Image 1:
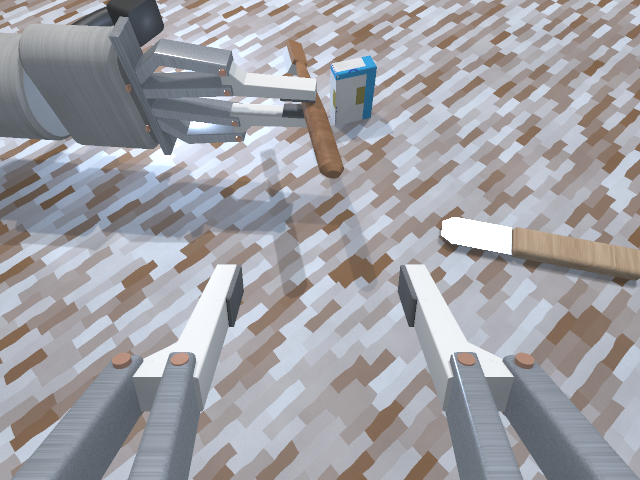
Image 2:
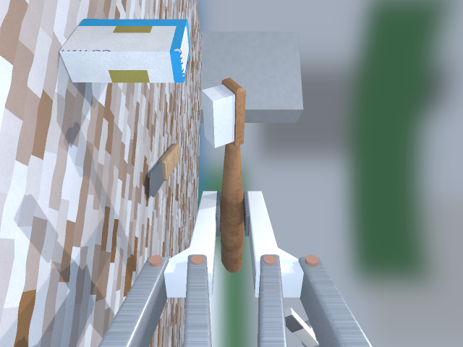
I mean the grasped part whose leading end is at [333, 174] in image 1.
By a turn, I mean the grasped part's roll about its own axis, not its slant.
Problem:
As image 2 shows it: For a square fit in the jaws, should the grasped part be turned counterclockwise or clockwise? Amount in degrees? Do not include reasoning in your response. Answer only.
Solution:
30° clockwise

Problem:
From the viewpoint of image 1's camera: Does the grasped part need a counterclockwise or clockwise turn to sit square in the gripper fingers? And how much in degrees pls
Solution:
30° counterclockwise

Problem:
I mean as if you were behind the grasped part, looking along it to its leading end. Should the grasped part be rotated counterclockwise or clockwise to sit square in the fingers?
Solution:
Clockwise
